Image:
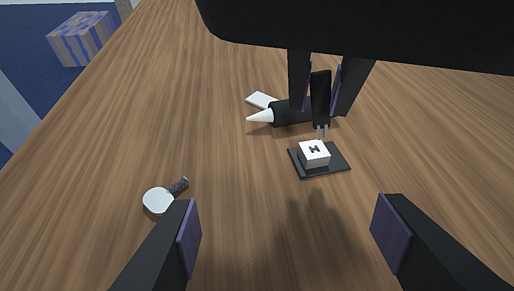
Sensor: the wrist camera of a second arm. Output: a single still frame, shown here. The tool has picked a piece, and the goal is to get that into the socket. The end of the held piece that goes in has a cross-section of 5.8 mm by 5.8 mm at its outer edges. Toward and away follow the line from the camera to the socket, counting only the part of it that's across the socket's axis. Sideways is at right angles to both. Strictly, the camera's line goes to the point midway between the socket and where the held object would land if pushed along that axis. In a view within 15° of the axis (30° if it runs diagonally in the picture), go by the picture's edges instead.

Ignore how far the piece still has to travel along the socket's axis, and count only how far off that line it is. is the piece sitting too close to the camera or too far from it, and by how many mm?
too close to the camera, 6.2 mm
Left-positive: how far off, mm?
-2.5 mm
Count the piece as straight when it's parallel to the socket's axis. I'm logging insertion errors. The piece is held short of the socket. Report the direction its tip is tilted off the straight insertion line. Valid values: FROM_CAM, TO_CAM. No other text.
FROM_CAM
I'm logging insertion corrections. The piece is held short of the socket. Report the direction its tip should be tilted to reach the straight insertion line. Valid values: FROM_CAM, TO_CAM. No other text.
TO_CAM
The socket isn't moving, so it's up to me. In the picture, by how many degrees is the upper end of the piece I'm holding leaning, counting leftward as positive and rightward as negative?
12°
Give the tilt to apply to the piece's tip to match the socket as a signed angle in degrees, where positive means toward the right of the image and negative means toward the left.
-12°
